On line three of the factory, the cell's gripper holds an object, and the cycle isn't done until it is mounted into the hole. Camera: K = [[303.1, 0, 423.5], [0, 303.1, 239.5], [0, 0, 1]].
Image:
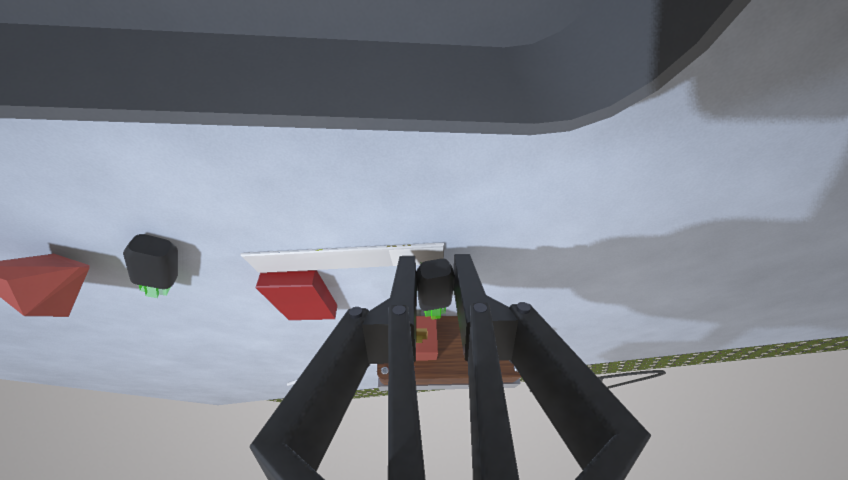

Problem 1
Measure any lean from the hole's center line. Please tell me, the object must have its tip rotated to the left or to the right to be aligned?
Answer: To the left.

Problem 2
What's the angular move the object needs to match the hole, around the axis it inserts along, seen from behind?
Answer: 9.3 degrees clockwise

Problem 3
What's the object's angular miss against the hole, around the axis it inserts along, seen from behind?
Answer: 9.3 degrees counterclockwise

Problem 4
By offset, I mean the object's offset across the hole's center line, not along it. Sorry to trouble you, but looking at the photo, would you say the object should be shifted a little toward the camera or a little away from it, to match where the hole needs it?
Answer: toward

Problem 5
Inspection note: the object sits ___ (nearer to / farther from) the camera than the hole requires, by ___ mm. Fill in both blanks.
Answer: Farther from, 5.2 mm
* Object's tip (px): x=434, y=309
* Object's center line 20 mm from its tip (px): x=434, y=295
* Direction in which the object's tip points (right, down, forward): [0.02, 0.57, 0.82]
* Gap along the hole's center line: 29.0 mm
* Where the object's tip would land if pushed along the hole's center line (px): x=432, y=327
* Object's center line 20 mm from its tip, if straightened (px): x=436, y=295
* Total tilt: 2.1 degrees
